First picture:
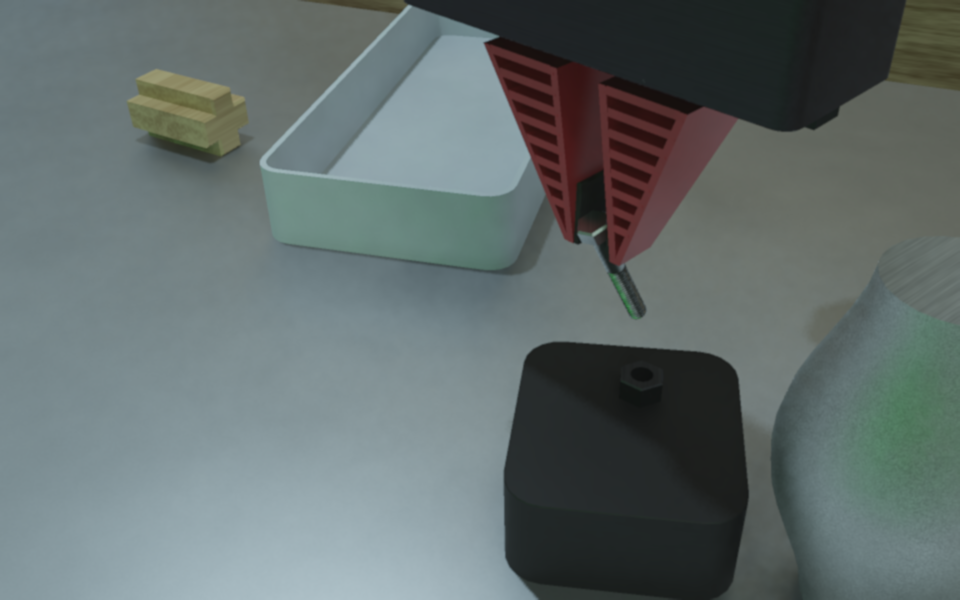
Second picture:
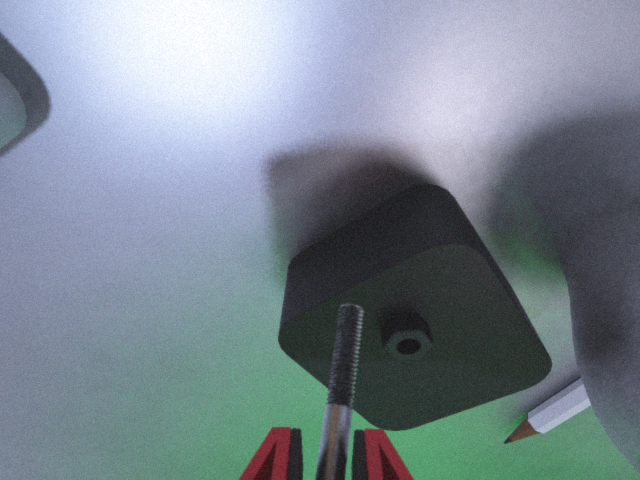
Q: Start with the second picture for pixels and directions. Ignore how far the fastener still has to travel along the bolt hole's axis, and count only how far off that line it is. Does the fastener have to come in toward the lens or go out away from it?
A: out
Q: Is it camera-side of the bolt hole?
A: Yes.
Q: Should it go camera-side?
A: No.
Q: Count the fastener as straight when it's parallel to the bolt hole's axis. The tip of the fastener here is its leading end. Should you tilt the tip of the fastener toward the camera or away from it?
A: away
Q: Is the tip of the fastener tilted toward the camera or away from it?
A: toward
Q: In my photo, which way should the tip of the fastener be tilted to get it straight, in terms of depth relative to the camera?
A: Away from the camera
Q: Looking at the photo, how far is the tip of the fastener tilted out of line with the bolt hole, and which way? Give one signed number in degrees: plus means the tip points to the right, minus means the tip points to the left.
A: 12°
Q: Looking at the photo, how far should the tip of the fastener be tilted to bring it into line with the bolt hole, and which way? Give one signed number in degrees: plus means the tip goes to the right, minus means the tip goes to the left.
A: -12°
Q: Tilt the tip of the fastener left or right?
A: Left
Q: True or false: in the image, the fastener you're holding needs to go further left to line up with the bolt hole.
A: False
